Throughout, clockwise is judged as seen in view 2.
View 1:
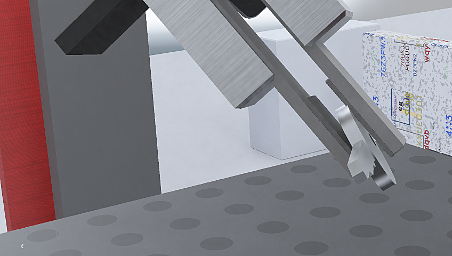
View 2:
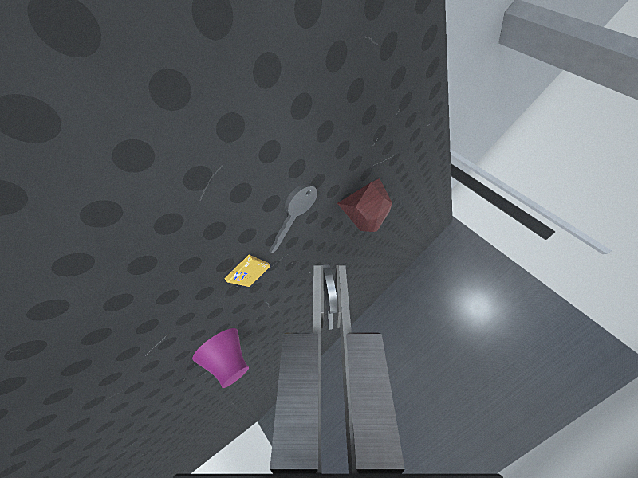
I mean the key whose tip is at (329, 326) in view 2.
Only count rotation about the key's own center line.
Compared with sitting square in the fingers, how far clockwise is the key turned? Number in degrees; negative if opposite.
-10
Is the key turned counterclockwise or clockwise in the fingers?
Counterclockwise
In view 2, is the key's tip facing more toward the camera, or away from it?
Away
